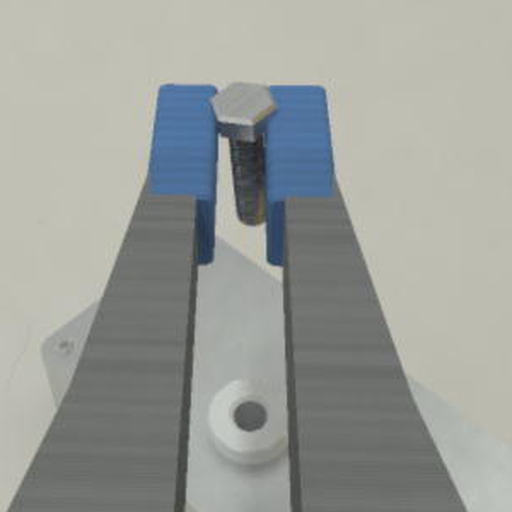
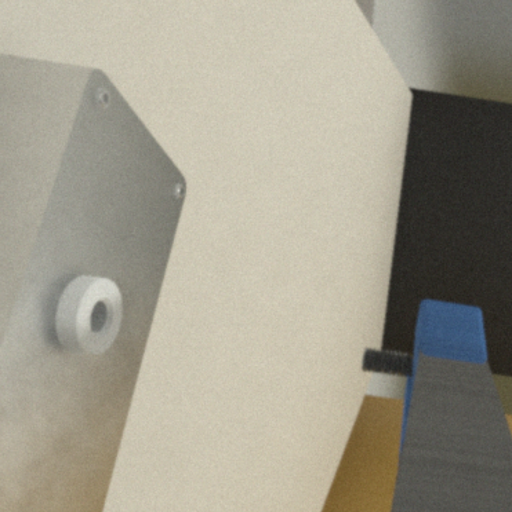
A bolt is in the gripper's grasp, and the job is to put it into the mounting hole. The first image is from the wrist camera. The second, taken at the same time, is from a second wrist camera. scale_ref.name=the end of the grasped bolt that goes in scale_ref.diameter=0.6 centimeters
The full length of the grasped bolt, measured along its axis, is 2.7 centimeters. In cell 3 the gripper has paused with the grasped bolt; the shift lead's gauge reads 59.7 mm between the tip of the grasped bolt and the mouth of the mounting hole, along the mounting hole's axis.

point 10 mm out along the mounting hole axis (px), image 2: (146, 323)
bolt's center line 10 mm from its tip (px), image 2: (406, 365)

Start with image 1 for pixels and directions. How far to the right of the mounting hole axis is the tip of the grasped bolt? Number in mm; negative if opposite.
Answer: 2.1

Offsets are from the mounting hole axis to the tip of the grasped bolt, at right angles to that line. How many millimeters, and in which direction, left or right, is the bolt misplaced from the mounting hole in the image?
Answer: 2.1 mm, right
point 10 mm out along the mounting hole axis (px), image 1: (248, 386)
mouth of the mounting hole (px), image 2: (102, 317)
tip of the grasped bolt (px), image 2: (363, 359)

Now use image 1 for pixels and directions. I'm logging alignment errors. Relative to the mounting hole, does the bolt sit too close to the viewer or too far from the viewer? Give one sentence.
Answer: It sits too far from the viewer.
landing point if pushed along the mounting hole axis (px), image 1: (259, 408)
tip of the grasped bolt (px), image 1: (253, 214)
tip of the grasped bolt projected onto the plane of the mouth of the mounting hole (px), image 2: (106, 322)
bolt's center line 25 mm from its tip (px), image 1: (243, 110)
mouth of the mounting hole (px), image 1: (250, 413)

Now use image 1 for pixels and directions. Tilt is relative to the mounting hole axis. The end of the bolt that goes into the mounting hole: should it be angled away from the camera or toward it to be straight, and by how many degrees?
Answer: Toward the camera, 3°

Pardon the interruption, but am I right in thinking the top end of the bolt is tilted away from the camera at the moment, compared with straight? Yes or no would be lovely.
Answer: No

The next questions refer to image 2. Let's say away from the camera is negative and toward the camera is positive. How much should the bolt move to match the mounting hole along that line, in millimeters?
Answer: +2.3 mm

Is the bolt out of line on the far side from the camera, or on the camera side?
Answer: On the far side from the camera, 2.3 mm.

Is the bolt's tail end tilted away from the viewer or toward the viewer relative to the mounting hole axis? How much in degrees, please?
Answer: toward, 4 degrees

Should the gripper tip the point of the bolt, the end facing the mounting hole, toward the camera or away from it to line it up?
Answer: Toward the camera
